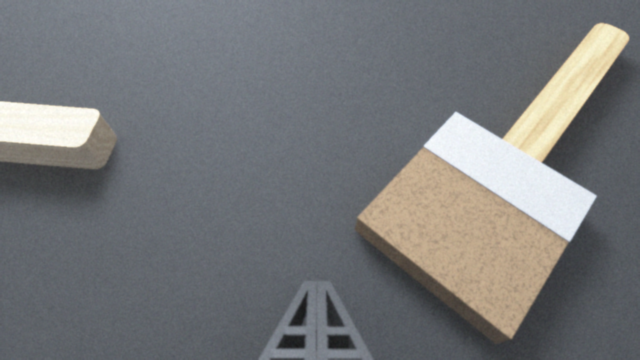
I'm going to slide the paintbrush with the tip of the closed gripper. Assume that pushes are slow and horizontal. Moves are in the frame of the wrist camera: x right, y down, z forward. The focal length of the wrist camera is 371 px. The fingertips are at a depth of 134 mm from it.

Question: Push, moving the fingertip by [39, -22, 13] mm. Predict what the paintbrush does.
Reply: It slides along with almost no turn.

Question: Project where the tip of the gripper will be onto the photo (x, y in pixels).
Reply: [416, 225]
